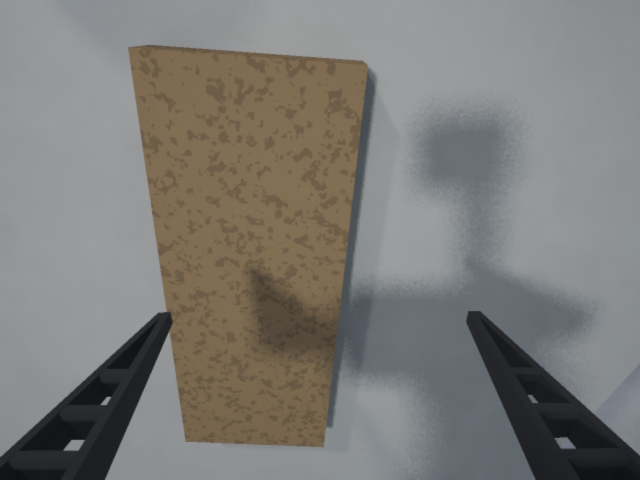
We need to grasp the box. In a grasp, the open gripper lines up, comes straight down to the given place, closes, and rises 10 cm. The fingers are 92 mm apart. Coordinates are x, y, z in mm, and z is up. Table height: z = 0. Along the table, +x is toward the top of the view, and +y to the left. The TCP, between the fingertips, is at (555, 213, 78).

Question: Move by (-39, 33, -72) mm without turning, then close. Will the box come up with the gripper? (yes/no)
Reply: yes

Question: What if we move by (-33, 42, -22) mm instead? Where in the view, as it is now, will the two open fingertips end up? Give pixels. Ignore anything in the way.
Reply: (98, 345) and (328, 344)

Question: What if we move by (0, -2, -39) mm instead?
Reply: (208, 254) and (439, 253)

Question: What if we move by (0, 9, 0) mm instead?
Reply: (144, 317) and (439, 316)

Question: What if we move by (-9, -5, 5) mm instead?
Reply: (186, 350) and (481, 349)
